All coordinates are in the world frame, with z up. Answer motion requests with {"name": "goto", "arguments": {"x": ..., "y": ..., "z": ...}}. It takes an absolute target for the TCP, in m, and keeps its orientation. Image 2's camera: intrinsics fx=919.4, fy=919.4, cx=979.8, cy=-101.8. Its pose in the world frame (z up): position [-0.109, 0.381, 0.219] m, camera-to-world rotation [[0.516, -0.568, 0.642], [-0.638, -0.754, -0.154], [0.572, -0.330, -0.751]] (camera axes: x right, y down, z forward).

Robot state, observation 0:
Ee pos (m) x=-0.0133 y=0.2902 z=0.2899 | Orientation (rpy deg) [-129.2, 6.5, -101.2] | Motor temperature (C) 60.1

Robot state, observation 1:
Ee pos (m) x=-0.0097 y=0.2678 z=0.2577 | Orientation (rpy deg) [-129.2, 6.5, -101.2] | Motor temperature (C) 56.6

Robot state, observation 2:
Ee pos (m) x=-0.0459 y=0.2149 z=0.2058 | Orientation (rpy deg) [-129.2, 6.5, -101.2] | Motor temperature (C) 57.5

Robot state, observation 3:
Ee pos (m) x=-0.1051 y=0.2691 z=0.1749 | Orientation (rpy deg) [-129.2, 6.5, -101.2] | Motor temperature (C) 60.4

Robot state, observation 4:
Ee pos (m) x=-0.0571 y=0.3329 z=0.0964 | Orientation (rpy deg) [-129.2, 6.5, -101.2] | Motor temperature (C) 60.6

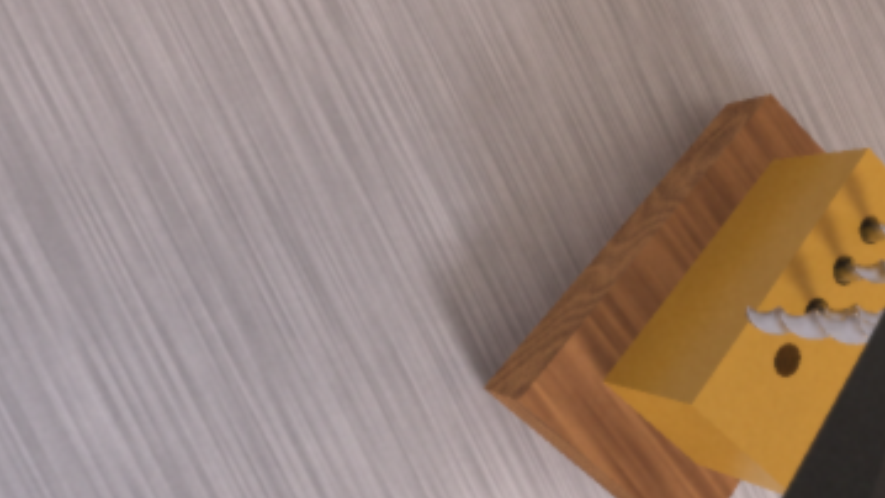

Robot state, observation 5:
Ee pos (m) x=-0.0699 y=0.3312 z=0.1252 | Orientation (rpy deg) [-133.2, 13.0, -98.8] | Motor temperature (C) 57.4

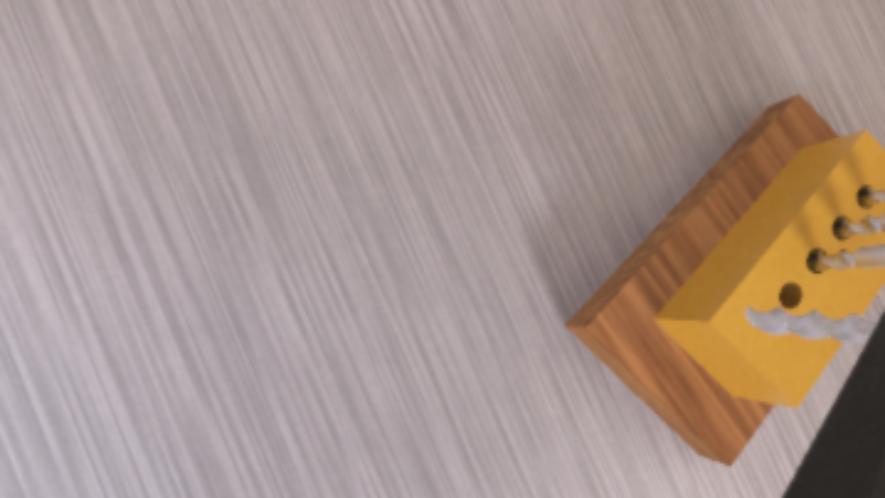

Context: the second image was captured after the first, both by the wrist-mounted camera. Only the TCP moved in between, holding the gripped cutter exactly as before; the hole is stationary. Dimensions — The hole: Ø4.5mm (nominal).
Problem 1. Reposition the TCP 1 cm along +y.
{"name": "goto", "arguments": {"x": -0.0699, "y": 0.3412, "z": 0.1252}}

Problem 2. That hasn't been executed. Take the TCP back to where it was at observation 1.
{"name": "goto", "arguments": {"x": -0.0097, "y": 0.2678, "z": 0.2577}}
